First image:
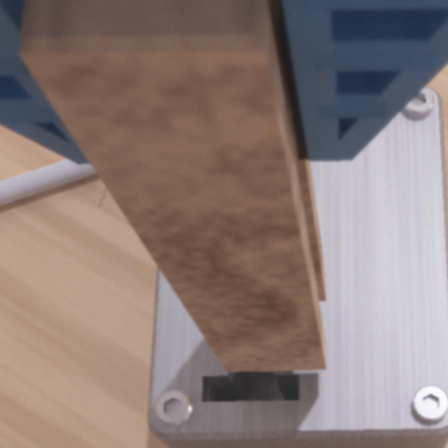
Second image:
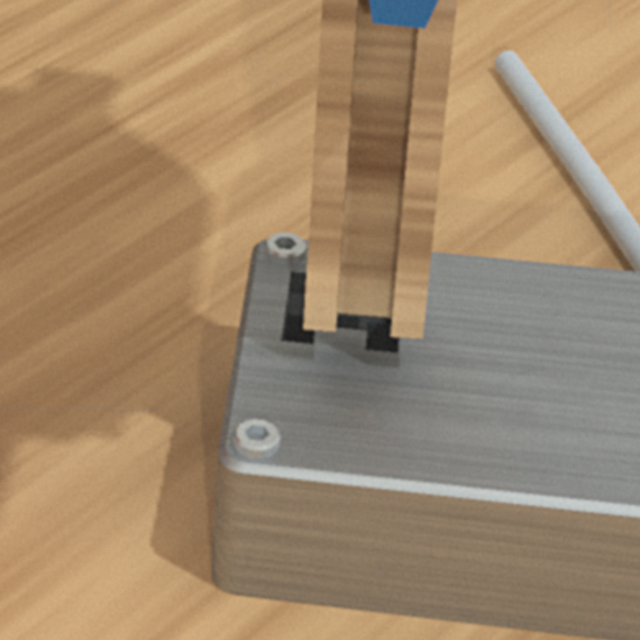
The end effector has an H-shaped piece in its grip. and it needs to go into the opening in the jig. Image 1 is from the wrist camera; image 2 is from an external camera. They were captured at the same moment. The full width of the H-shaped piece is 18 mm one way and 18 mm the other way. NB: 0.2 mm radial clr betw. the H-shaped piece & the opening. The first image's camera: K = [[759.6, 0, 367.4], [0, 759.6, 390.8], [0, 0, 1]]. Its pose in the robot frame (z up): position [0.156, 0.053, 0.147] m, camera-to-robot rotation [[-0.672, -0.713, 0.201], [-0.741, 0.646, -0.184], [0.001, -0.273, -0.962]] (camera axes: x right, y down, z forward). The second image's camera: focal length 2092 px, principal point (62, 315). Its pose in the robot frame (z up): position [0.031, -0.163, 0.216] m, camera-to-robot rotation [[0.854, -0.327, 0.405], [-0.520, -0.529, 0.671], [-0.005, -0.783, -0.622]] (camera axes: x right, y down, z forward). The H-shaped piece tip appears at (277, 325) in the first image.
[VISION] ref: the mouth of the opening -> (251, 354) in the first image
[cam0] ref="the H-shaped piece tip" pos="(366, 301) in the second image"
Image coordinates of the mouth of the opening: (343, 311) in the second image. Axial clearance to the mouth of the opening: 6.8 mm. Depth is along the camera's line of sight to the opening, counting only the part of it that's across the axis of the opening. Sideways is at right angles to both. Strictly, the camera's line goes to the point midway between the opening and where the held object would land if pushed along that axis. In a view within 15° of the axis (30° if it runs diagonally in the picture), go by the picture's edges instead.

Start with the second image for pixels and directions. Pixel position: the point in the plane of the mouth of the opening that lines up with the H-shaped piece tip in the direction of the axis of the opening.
(362, 335)

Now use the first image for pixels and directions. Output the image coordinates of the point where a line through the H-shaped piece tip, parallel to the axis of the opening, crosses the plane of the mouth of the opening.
(281, 337)

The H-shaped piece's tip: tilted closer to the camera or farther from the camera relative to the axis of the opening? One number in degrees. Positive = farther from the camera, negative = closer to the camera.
1.2

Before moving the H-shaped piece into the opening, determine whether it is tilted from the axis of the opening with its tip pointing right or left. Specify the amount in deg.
Right, 0.6°

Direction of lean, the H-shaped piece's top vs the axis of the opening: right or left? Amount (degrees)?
Left, 0.6°

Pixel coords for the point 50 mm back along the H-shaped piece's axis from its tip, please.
(229, 185)

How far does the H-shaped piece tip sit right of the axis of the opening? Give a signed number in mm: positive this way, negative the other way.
6.6

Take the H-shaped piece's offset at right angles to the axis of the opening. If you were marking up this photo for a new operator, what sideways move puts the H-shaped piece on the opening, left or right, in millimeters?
Left, 6.6 mm

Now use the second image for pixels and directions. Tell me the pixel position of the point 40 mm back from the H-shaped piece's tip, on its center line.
(383, 81)

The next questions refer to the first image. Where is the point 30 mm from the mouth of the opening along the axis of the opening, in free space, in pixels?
(222, 292)

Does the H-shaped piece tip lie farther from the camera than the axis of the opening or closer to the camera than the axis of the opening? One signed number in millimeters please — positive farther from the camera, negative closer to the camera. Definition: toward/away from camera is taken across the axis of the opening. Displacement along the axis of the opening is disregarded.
1.1

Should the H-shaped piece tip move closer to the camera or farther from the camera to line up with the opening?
Closer

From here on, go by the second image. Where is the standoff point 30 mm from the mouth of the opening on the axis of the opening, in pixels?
(358, 155)
